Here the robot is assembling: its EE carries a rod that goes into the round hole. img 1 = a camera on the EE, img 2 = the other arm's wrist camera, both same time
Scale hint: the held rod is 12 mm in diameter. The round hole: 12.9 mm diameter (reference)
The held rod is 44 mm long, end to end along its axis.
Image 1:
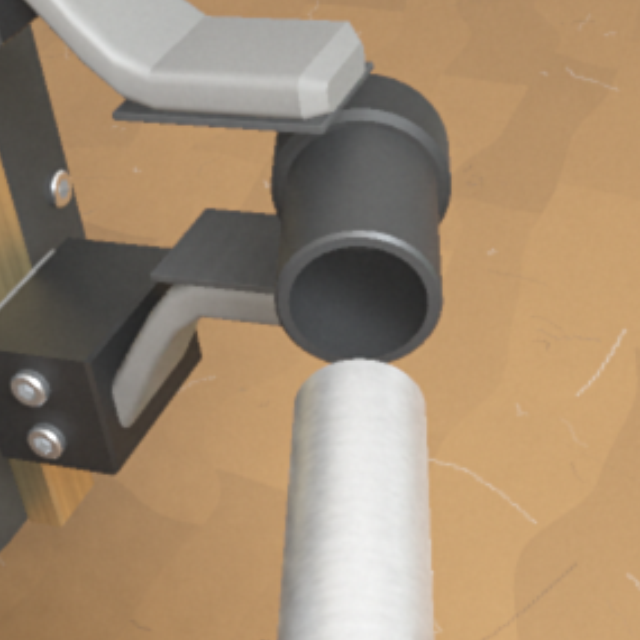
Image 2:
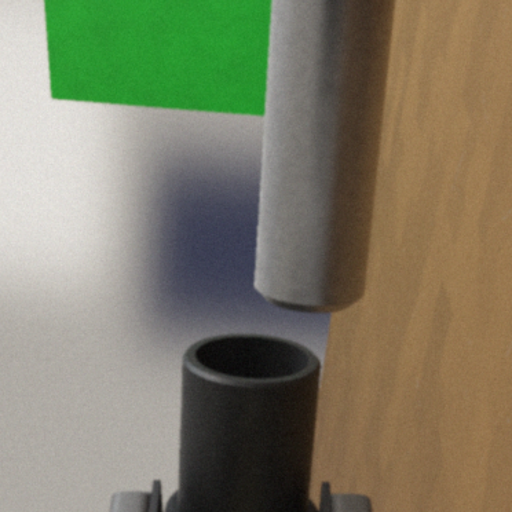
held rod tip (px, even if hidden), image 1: [359, 402]
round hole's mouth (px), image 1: [358, 304]
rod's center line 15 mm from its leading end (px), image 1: [357, 517]
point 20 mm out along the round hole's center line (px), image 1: [355, 447]
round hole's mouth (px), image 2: [252, 356]
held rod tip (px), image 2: [308, 299]
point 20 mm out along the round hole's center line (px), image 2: [263, 179]
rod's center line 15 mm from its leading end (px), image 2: [320, 162]
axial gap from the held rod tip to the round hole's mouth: 7.3 mm
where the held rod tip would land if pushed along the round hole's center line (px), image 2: [303, 360]
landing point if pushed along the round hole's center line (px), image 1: [360, 353]
